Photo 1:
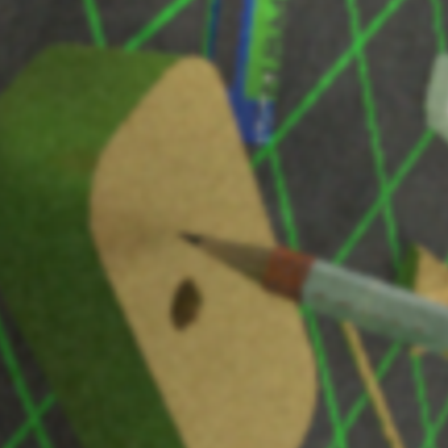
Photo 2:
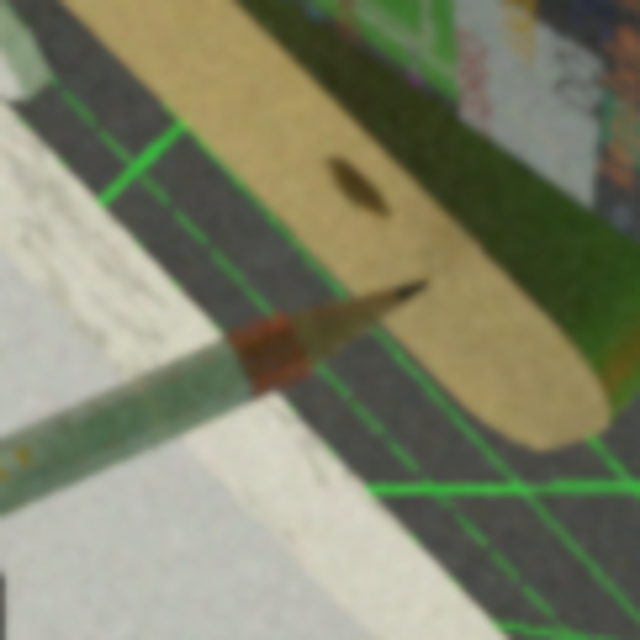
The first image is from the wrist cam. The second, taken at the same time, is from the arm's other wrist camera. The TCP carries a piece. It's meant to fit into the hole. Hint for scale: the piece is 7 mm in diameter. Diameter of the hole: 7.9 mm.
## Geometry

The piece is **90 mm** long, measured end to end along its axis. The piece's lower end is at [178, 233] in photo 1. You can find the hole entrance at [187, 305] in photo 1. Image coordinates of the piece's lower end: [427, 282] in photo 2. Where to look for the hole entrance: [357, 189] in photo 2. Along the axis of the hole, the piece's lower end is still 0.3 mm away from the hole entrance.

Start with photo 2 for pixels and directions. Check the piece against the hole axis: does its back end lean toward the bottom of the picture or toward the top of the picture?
up

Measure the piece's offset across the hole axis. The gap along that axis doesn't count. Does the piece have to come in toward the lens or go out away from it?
in

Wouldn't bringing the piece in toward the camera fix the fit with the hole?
Yes

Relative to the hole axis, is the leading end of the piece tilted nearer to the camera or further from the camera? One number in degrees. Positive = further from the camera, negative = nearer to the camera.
-4

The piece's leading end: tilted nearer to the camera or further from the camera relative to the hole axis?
nearer
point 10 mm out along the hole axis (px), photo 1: [243, 316]
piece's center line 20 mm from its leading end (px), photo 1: [304, 280]
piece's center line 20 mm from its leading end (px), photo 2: [244, 366]
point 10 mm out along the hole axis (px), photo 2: [286, 259]
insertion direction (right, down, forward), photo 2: [0.70, -0.67, 0.25]
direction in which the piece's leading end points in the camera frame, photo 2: [0.90, -0.40, 0.14]
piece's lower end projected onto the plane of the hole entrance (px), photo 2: [429, 280]
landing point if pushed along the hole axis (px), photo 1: [176, 233]

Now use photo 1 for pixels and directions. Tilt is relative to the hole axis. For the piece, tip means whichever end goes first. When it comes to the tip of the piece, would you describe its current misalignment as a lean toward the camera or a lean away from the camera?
Toward
